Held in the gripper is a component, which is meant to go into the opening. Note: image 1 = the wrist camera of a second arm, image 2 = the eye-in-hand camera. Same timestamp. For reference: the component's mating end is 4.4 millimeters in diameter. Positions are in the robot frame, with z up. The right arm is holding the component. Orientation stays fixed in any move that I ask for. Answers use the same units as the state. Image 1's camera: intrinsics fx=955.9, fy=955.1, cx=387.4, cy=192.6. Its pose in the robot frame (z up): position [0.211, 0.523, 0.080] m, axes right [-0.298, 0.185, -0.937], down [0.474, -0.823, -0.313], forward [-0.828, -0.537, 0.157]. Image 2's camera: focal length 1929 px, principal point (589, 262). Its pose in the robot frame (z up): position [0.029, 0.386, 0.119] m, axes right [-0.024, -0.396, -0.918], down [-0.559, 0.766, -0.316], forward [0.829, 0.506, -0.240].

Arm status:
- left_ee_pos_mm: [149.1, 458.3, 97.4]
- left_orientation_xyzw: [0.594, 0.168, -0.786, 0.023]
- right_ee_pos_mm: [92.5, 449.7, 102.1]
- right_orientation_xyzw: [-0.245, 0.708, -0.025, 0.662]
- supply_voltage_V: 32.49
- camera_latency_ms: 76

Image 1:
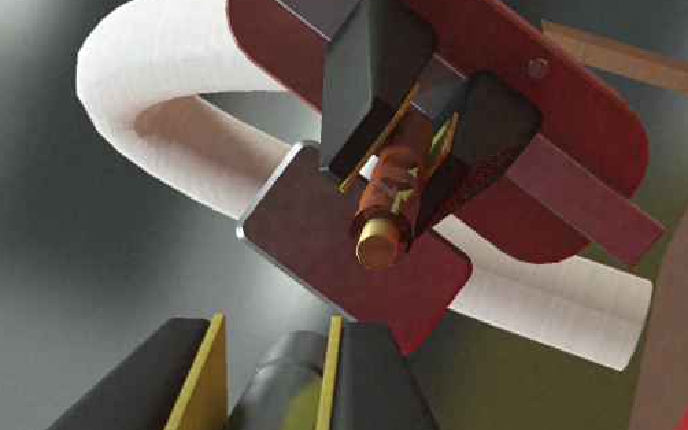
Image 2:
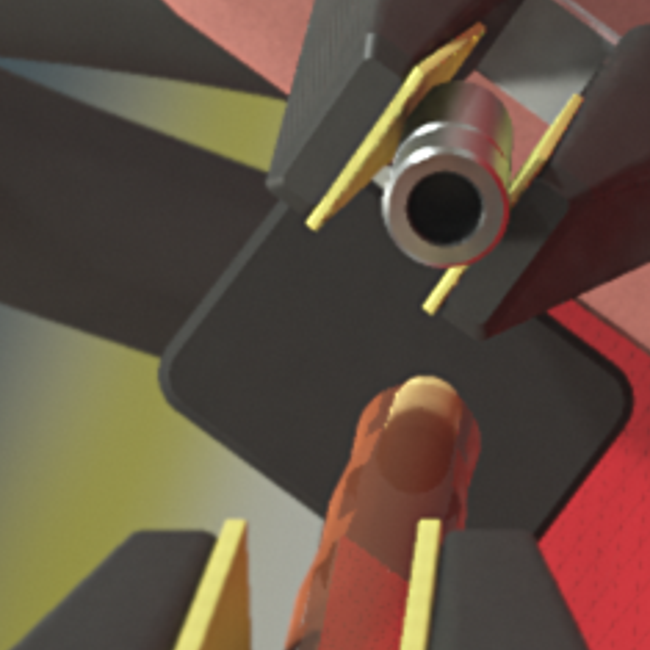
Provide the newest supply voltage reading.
32.49 V
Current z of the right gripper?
102.1 mm
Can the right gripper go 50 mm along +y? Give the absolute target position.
[92.5, 499.7, 102.1]
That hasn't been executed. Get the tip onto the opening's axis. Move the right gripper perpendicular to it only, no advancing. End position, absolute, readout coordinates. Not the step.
[95.3, 441.1, 104.9]
